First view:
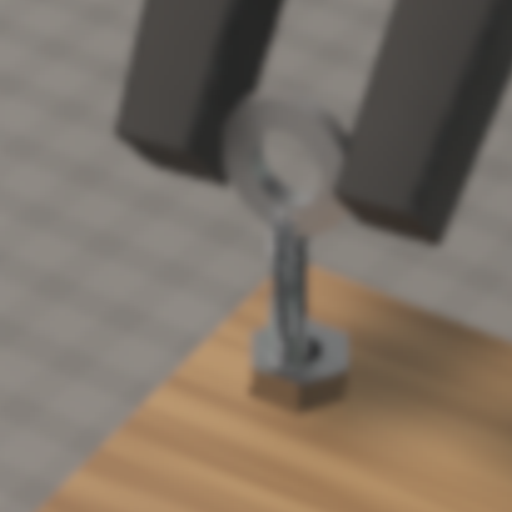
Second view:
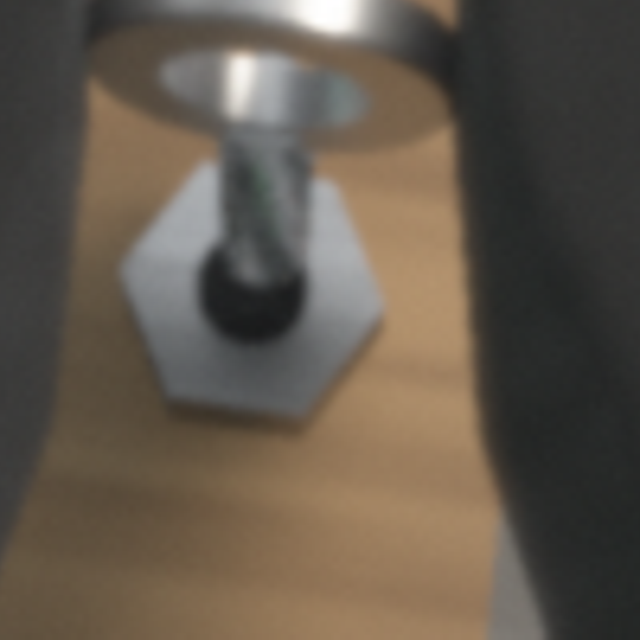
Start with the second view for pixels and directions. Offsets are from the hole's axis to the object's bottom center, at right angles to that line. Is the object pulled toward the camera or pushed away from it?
pushed
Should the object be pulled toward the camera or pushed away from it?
pulled
